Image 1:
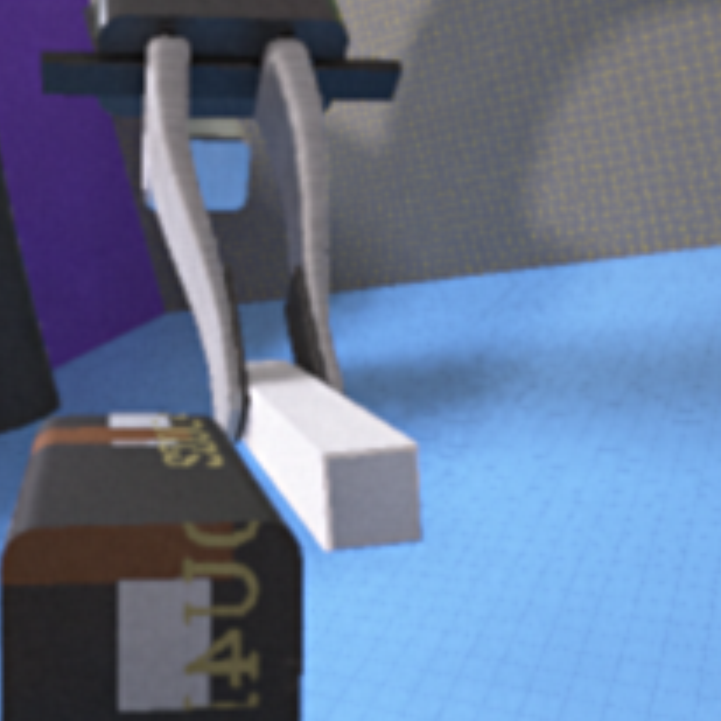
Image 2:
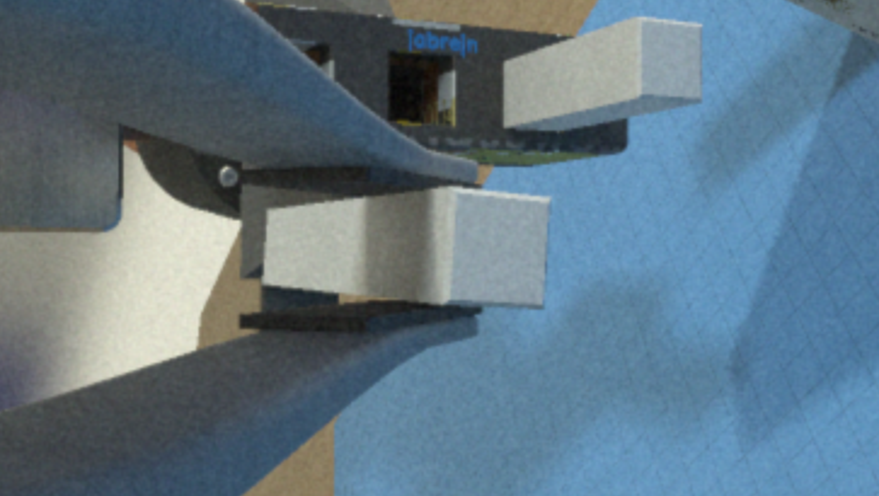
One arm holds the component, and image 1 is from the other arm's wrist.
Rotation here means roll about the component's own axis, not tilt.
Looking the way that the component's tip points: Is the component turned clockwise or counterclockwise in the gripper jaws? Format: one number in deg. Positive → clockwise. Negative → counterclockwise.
4
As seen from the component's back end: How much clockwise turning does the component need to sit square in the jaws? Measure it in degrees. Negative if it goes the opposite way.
-4
